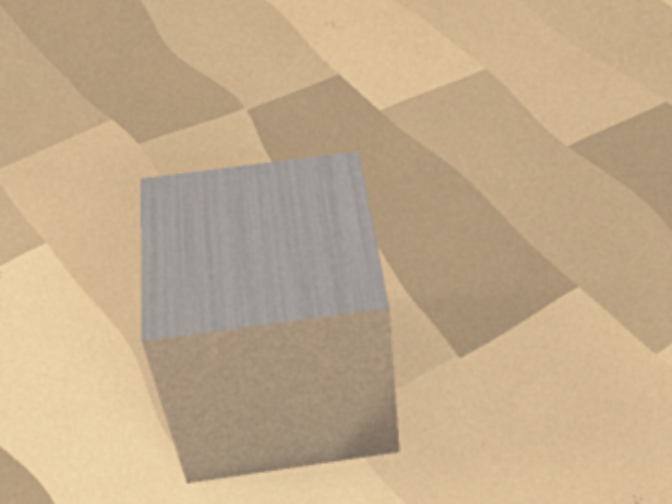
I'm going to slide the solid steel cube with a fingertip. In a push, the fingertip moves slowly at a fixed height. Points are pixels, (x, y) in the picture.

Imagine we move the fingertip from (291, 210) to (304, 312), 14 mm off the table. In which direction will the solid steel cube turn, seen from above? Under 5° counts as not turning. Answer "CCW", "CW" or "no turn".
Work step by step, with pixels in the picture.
In the picture, it goes mostly down.
The center of mass is at (272, 317). Projected to the push's height, it's at (277, 342).
The push's line passes right of the center of mass.
Pushing down, right of the center of mass, turns it clockwise.
Answer: CW
